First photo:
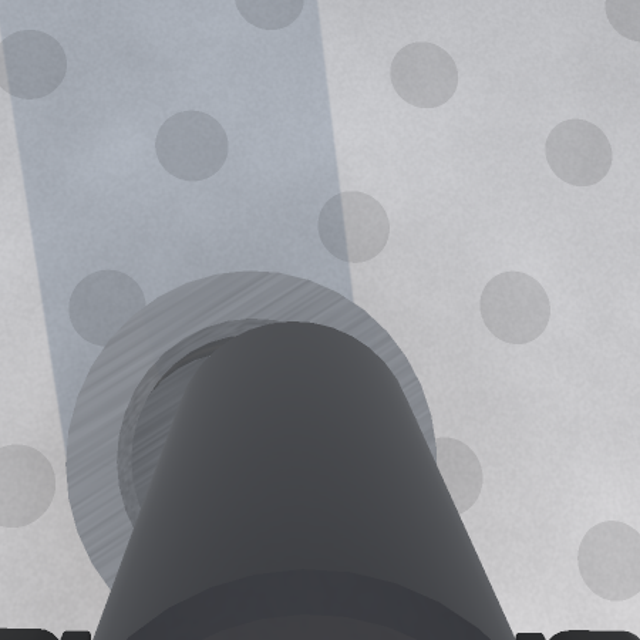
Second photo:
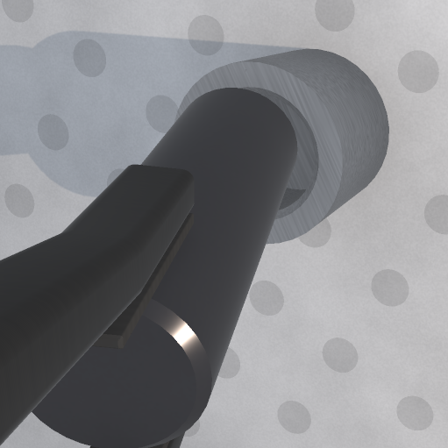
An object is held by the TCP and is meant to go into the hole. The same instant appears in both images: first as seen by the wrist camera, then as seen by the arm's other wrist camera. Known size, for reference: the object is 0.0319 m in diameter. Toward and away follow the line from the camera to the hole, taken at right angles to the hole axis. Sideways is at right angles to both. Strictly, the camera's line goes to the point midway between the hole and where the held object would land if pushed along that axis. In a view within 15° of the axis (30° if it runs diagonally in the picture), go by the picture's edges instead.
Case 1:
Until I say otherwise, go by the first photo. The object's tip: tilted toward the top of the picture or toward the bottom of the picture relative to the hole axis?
up

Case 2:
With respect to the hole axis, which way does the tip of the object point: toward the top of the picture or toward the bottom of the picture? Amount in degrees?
up, 16°

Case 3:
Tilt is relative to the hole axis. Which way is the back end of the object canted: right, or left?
It's canted left.

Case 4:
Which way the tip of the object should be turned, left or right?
It should be turned to the left.

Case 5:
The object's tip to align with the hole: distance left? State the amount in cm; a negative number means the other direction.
0.4

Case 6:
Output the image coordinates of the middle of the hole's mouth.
(255, 456)

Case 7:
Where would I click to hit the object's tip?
(293, 438)

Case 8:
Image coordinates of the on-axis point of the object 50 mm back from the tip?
(298, 569)

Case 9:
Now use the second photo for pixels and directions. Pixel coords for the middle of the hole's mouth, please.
(254, 155)

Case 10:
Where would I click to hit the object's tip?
(238, 142)

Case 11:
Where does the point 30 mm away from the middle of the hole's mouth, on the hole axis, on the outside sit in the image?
(197, 181)

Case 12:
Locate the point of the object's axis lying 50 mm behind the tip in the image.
(187, 232)

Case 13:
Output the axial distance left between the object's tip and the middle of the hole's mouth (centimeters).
0.6 cm

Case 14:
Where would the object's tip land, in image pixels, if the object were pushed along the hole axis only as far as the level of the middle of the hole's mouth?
(249, 138)

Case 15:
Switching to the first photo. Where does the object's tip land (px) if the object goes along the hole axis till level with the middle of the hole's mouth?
(287, 440)
